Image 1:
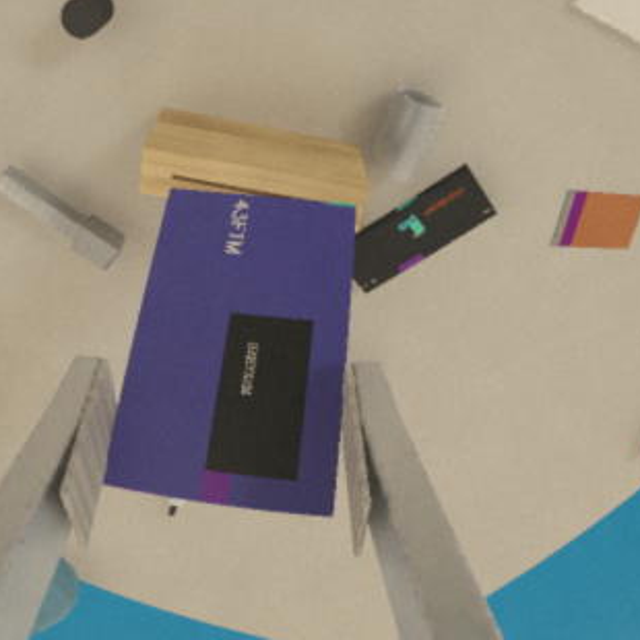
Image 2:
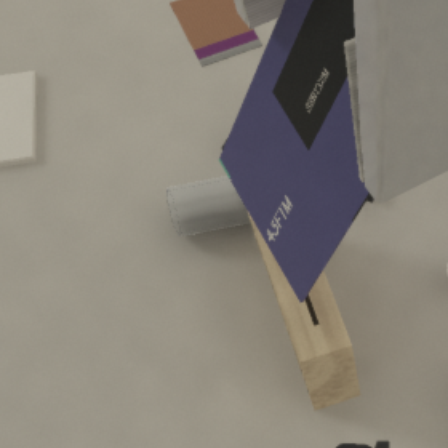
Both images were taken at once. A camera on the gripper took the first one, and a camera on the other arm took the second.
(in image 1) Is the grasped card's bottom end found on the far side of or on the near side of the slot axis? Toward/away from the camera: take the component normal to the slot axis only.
Near side
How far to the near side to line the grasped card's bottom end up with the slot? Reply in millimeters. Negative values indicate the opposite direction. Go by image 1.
-7.0
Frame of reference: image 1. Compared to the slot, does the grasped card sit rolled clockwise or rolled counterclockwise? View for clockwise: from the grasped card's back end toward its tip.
Counterclockwise
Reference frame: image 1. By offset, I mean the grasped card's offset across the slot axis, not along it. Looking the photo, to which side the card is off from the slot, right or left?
Right
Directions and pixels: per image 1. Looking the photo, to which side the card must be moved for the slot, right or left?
Left
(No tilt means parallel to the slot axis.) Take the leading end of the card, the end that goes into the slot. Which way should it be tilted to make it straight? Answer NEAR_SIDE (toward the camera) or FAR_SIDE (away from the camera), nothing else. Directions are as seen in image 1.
FAR_SIDE
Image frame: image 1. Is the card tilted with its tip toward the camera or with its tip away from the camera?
It's tilted 29° with its tip toward the camera.
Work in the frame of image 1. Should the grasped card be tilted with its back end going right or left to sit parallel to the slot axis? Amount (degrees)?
Right, 5 degrees
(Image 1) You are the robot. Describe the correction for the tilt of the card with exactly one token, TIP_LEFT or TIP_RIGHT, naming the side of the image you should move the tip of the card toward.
TIP_LEFT
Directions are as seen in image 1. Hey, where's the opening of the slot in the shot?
(257, 192)
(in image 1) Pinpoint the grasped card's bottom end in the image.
(262, 196)
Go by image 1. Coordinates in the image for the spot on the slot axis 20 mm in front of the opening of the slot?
(255, 224)
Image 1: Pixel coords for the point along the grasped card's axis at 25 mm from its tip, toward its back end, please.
(249, 273)
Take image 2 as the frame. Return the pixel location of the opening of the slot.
(290, 253)
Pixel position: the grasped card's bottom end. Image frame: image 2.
(259, 229)
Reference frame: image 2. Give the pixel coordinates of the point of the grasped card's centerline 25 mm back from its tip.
(288, 171)
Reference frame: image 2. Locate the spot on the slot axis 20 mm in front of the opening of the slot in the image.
(280, 215)
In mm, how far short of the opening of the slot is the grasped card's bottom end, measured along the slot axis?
15.8 mm
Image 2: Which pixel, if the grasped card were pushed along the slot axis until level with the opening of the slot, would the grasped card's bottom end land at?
(268, 259)
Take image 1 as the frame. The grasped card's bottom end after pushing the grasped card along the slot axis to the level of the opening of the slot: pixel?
(263, 172)
